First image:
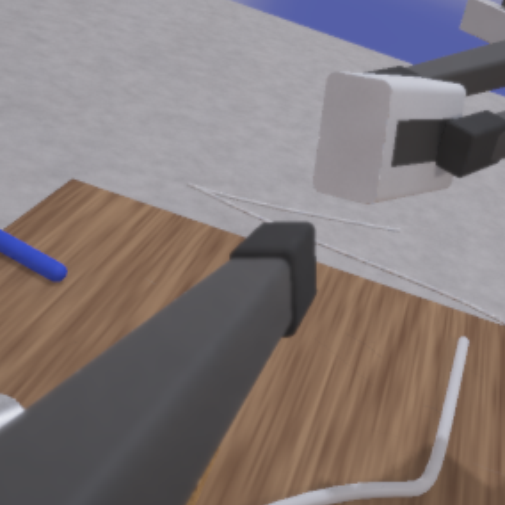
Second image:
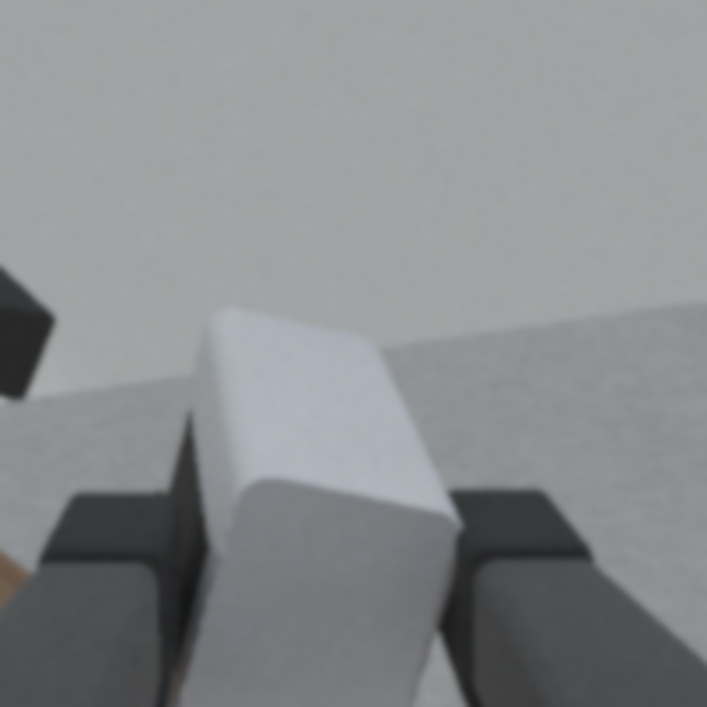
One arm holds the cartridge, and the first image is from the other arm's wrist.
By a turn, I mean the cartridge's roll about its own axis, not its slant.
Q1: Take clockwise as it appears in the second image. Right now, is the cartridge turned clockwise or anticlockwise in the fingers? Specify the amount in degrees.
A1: 15 degrees clockwise
